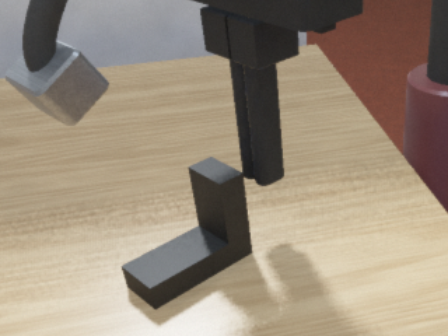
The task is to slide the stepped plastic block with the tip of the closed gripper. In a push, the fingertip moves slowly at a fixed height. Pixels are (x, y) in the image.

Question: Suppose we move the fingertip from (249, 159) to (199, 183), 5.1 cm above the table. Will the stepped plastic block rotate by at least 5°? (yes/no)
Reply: yes
